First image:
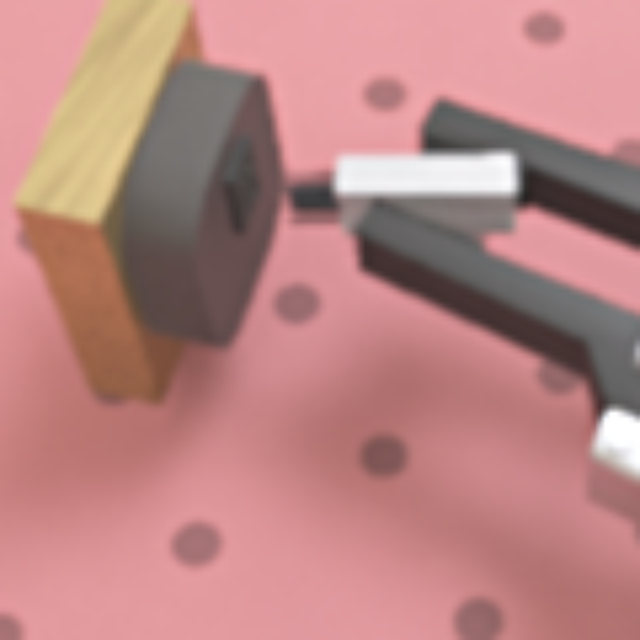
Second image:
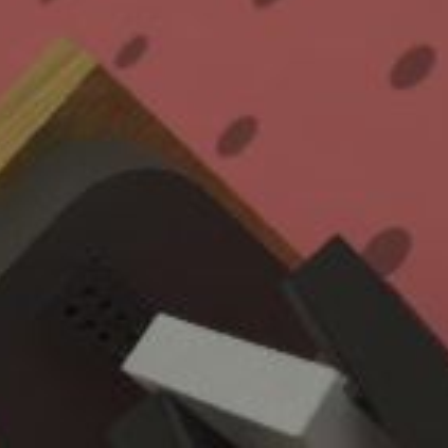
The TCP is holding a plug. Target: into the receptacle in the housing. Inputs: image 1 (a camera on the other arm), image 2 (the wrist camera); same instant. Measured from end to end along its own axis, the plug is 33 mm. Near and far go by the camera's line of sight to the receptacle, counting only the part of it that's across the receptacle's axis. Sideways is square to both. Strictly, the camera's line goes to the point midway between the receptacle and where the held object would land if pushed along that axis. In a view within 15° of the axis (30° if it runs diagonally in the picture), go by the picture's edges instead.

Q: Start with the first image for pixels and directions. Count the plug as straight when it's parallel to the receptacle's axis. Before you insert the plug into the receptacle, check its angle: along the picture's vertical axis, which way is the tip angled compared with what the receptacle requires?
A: Down
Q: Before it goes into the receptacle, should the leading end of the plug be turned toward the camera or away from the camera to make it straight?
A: away
